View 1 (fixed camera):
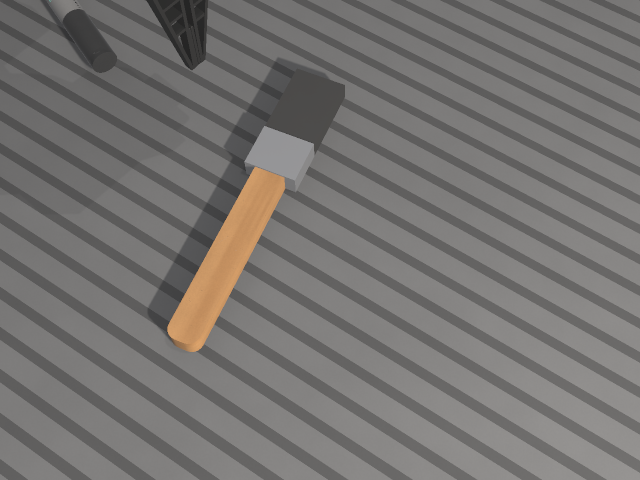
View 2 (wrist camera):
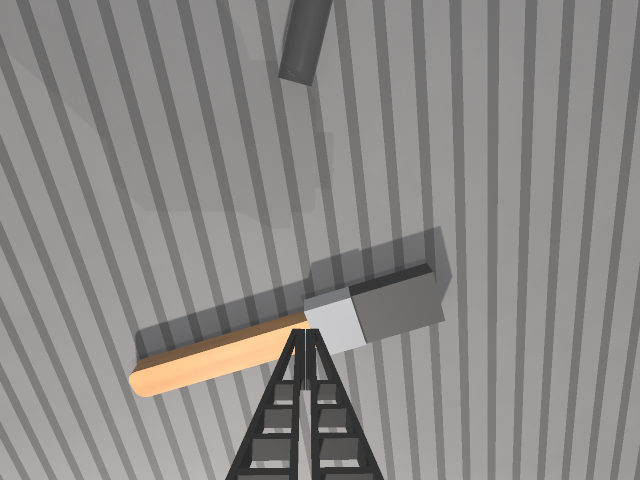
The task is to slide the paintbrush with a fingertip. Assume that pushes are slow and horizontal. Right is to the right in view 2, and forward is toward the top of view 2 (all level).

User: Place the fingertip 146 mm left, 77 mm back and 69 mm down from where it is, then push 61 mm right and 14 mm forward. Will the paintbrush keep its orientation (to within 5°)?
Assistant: Yes
